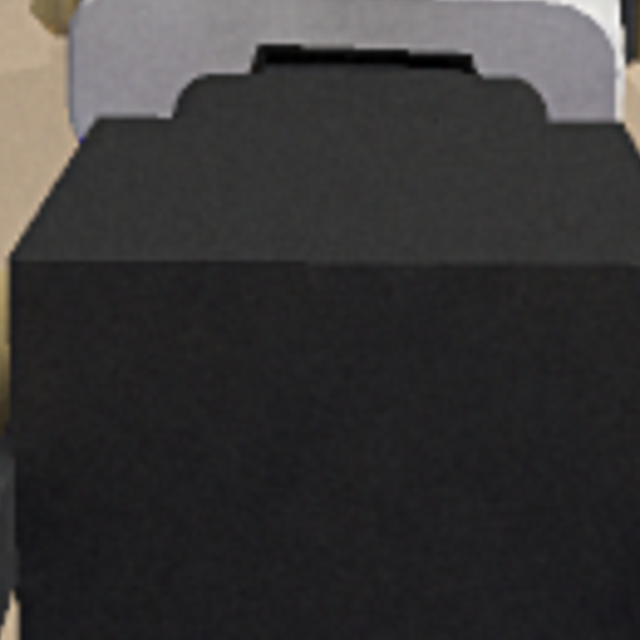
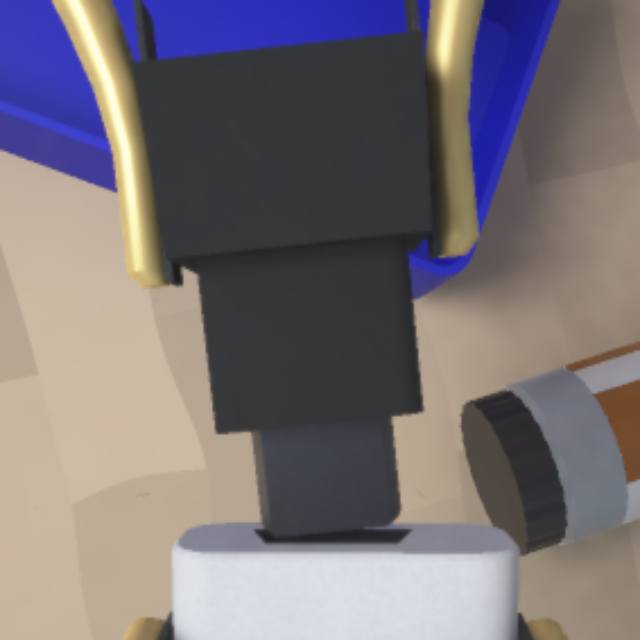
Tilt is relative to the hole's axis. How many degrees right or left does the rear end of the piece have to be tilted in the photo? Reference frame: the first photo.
6.3° left.
